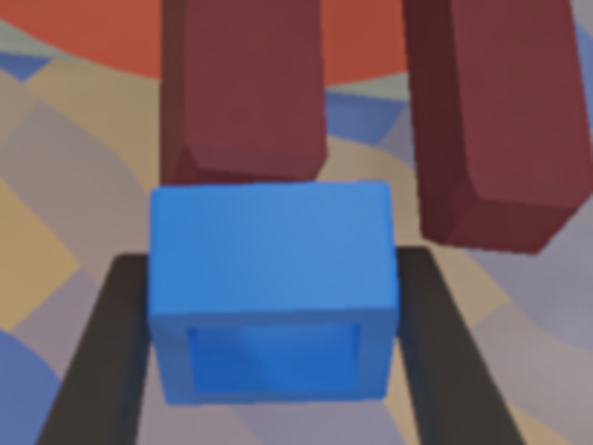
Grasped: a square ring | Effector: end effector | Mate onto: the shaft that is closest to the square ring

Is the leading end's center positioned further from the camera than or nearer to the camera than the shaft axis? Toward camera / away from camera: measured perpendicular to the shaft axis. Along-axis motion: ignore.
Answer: nearer
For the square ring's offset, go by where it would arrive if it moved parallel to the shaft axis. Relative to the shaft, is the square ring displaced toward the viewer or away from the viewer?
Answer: Toward the viewer
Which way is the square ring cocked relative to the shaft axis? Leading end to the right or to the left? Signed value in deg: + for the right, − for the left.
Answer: 0
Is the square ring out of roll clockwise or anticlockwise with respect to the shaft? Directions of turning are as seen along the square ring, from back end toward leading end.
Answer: anticlockwise
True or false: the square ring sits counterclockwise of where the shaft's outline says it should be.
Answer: True.
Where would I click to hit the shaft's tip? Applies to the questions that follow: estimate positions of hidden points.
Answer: [240, 200]
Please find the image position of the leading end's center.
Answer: [271, 238]
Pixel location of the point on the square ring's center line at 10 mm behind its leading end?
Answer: [273, 320]
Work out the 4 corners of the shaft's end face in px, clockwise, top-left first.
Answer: [198, 167], [307, 179], [279, 230], [177, 220]
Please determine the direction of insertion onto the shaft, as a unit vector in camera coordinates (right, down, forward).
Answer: [-0.02, -0.88, 0.47]
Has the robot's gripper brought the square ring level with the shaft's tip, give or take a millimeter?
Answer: no
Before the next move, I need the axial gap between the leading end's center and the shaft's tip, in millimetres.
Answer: 10.9
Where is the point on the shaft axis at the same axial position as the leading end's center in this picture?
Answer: [242, 281]
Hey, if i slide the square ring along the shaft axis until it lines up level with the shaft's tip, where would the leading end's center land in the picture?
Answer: [268, 154]
